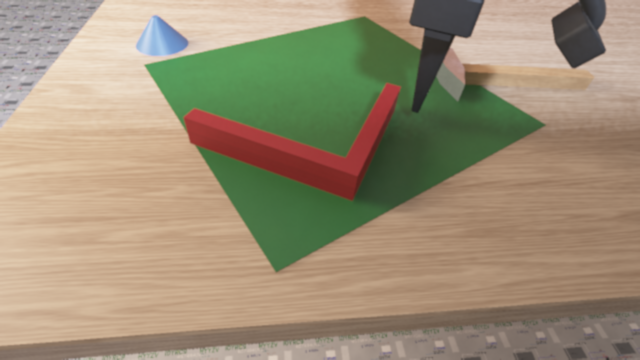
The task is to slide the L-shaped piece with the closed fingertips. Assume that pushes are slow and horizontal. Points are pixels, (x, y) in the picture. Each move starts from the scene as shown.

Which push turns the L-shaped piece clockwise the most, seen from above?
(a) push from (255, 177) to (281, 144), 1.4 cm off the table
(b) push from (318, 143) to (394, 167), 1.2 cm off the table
(a)
